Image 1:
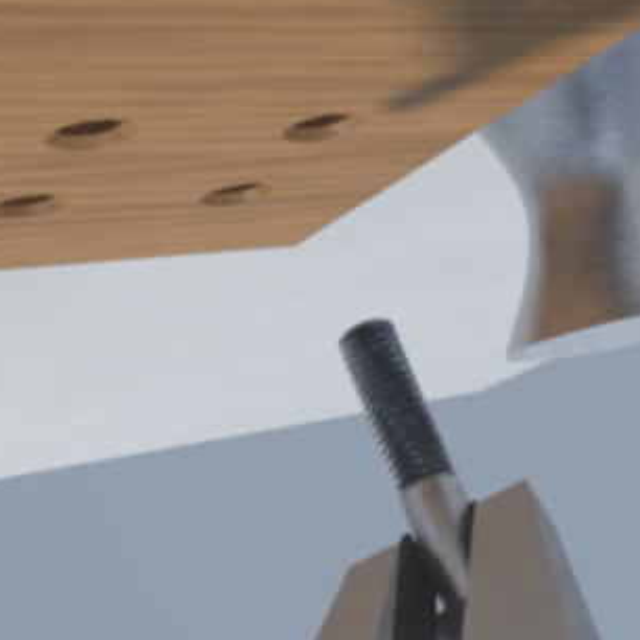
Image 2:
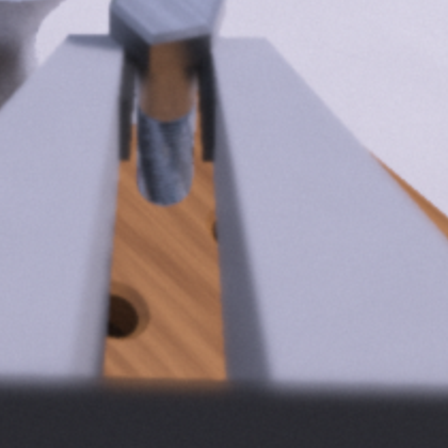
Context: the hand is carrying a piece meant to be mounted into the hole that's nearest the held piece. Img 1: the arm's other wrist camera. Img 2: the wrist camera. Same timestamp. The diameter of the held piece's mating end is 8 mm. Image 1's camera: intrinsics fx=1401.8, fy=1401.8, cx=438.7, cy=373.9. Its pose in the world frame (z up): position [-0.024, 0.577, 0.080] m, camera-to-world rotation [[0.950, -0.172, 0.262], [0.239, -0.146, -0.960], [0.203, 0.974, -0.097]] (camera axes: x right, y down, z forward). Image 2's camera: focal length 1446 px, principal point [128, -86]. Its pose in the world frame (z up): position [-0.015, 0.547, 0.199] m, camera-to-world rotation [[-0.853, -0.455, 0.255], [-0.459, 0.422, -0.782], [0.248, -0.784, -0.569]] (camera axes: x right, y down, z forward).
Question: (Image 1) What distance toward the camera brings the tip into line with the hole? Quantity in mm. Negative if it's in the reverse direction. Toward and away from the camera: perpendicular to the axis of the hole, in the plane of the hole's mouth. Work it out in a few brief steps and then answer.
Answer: Image 1: tip at [365, 333], hole at [323, 128]
Image 2: tip at [164, 182], hole at [114, 309]
Let g be the gap along the axis, d the offset away from image 1's camera, and s the offset to the right in image 1
s ≈ -0.1 mm
In image 1 it looks 26.7 mm out along the axis: 0.96 g + 0.28 d = 26.7
In image 2 it looks 18.6 mm out along the axis: 0.65 g + 0.76 d - 0.01 s = 18.6
Solving: g = 27.5 mm, d = 0.9 mm
Final answer: +0.9

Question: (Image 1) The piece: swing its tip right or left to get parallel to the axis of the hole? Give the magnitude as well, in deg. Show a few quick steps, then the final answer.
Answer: Tip at [365, 333]
30 mm back along its center line: [450, 540]
If it were straight, that would be at [411, 562]
The difference has a component of 41.0 px right
At about 8.06 px/mm, that's 41.0 / 8.06 = 5.1 mm
Its back end leans asin(5.1 / 30) = 10° that way, so its tip points left
Final answer: 10° right

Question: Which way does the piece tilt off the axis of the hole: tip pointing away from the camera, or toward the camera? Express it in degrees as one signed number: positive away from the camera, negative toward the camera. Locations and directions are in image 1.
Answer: +18
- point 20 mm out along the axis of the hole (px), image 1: [353, 276]
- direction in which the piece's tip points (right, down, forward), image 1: [-0.36, -0.84, 0.39]
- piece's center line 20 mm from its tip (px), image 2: [165, 107]
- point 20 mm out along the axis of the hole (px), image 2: [148, 222]
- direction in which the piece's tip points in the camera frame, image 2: [0.01, 0.63, 0.77]
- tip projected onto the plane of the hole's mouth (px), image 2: [116, 305]
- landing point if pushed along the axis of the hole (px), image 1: [323, 130]

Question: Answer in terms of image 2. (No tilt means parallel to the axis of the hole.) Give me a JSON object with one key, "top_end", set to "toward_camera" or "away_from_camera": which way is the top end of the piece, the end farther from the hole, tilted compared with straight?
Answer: {"top_end": "toward_camera"}

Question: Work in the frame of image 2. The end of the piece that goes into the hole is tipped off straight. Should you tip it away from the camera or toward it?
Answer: toward
